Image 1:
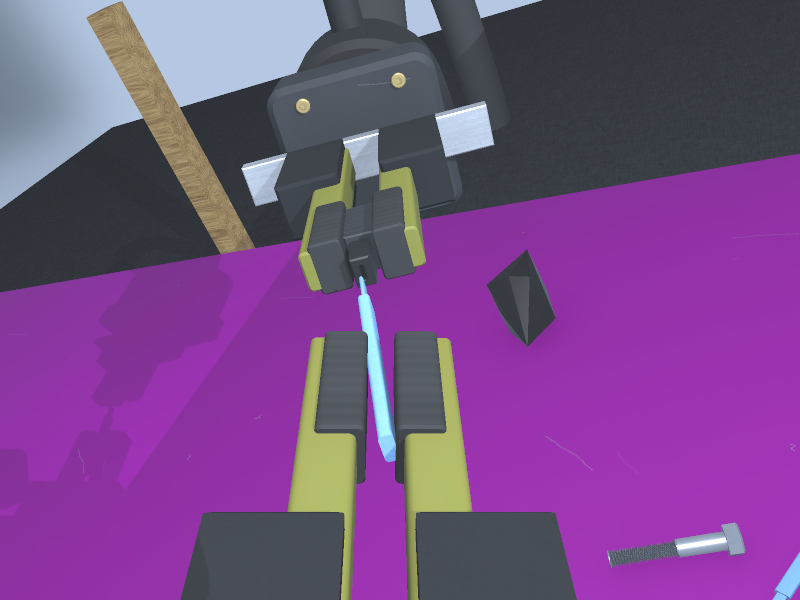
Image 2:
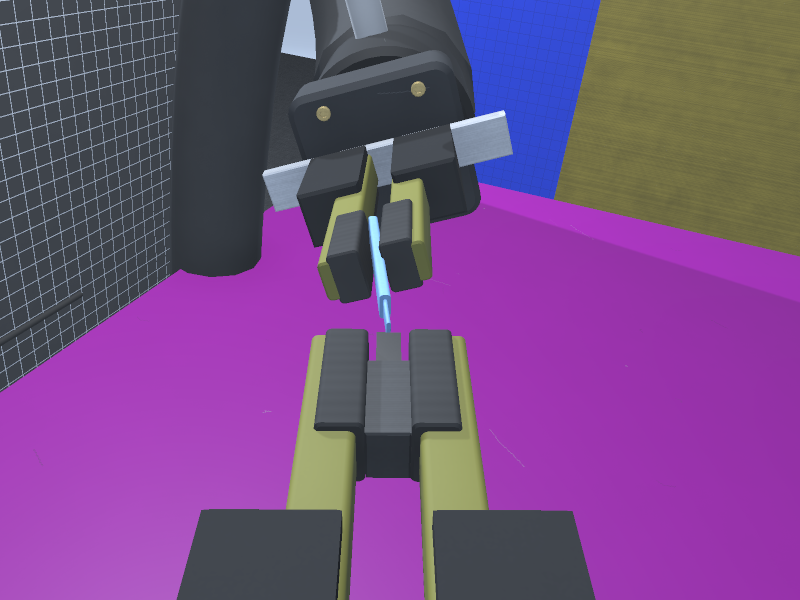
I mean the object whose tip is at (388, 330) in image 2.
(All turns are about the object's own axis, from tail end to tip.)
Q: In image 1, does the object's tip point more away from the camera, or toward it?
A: away
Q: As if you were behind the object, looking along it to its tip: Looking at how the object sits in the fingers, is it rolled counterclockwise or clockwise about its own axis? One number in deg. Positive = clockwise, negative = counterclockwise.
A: -16
